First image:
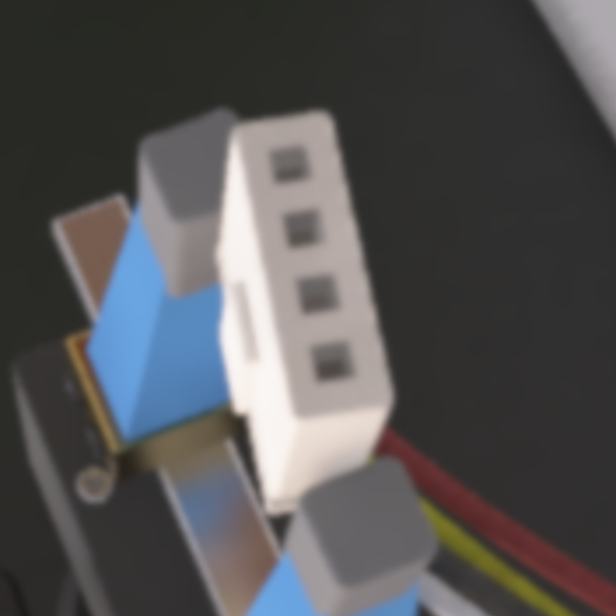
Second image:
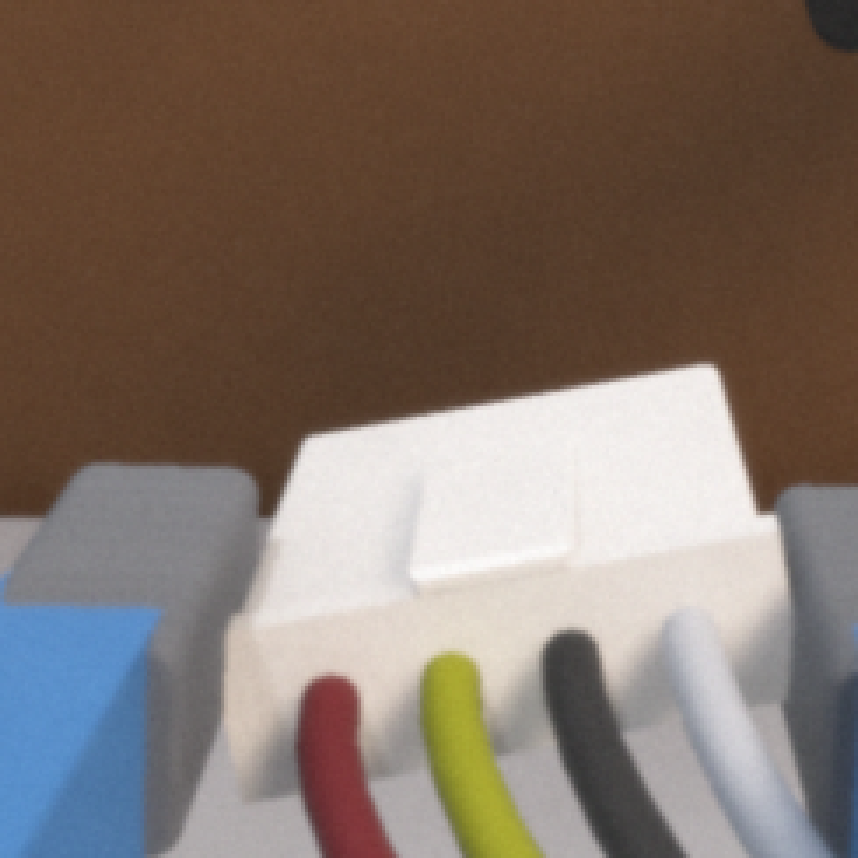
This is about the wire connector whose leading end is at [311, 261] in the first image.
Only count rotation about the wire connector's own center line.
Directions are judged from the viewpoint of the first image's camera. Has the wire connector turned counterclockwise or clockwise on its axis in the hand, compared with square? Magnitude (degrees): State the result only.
13° clockwise
